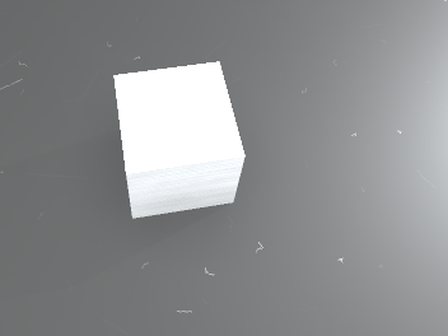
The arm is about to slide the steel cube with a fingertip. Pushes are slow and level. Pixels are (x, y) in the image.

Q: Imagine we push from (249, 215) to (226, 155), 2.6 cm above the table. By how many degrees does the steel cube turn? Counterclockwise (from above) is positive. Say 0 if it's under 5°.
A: 26
